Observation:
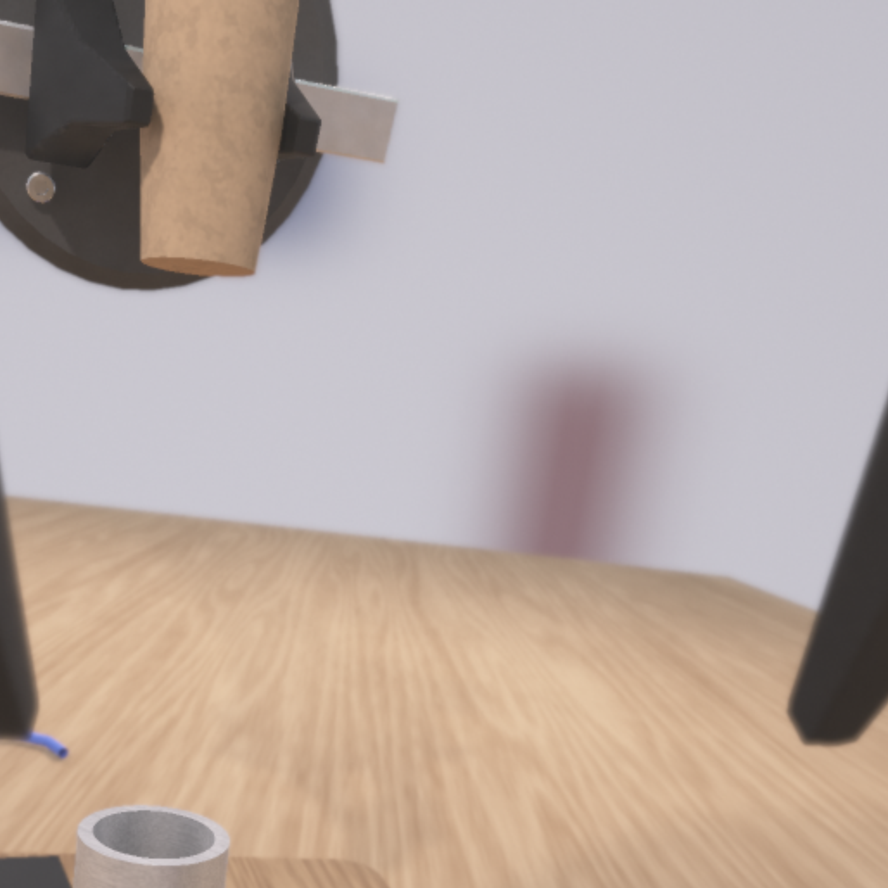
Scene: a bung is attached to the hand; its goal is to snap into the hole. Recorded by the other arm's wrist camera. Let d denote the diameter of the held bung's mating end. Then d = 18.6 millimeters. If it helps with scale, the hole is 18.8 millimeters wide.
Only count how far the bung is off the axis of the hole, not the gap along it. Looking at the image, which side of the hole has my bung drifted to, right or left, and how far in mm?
Left, 0.9 mm

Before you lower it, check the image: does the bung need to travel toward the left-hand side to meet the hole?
No

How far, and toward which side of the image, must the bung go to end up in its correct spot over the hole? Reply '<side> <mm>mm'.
right 0.9mm
